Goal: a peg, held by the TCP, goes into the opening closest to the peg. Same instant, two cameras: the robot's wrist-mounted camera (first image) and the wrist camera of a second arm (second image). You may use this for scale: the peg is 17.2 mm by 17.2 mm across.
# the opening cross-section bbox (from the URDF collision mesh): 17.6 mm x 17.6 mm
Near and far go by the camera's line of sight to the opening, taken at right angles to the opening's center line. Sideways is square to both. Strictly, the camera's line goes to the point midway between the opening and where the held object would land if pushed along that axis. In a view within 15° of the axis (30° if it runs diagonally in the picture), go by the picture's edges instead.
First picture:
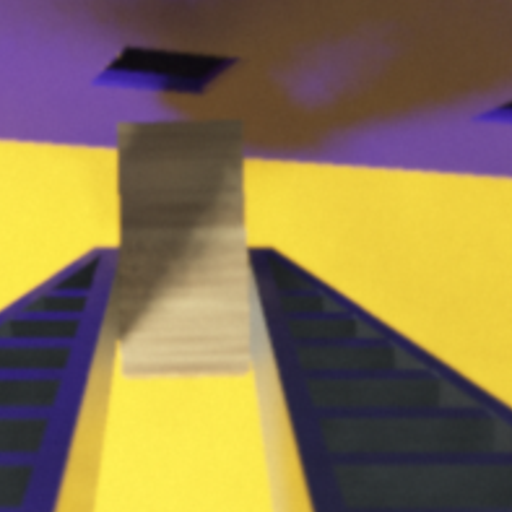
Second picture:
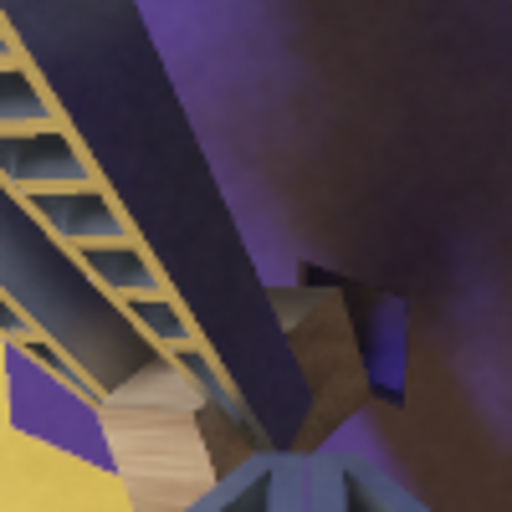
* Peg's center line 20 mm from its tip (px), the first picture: [183, 274]
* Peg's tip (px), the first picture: [179, 135]
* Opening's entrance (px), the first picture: [168, 72]
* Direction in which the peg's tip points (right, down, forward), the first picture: [-0.03, -0.99, 0.17]

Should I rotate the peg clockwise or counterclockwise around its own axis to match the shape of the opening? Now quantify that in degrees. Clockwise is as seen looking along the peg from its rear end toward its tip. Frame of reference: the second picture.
Clockwise, 20°

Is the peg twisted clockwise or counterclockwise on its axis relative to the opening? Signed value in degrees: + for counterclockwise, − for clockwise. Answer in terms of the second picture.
20
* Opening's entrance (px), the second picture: [350, 333]
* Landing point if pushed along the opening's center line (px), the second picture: [350, 305]
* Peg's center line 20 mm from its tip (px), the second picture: [225, 412]
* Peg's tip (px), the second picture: [307, 341]
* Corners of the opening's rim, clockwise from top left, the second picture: [301, 264], [404, 303], [399, 403], [300, 362]
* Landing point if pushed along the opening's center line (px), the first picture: [178, 62]
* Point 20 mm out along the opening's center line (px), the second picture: [271, 400]

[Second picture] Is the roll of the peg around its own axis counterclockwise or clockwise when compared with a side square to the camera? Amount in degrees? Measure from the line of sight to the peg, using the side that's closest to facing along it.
Clockwise, 32°

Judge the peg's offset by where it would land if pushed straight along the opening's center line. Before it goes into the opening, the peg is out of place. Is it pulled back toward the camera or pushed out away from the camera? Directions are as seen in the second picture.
Pulled back

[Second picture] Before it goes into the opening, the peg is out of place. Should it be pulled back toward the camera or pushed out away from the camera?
Pushed out
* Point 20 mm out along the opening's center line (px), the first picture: [169, 203]
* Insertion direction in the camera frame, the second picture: [0.56, -0.49, 0.66]

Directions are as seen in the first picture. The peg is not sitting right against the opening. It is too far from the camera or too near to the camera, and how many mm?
Too near to the camera, by 5 mm.

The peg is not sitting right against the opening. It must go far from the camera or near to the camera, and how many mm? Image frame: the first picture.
Far from the camera, by 5 mm.

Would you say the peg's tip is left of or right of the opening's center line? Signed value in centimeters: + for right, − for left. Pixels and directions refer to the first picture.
0.2
